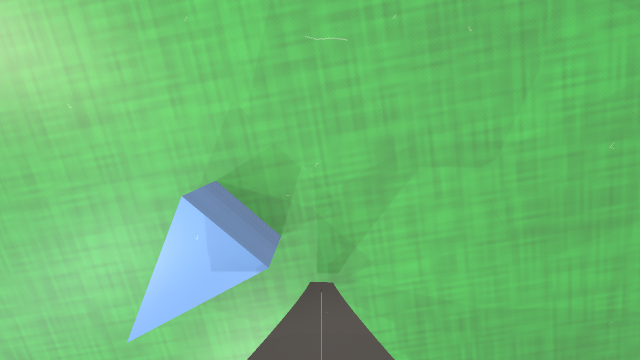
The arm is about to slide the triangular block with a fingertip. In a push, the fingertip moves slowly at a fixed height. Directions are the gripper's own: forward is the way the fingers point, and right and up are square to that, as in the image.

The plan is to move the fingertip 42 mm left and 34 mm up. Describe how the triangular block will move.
It slides, and turns counterclockwise by about 40° (seen from above).

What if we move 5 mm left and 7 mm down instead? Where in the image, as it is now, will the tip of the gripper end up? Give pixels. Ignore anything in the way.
(312, 303)

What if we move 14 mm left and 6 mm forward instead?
(295, 284)
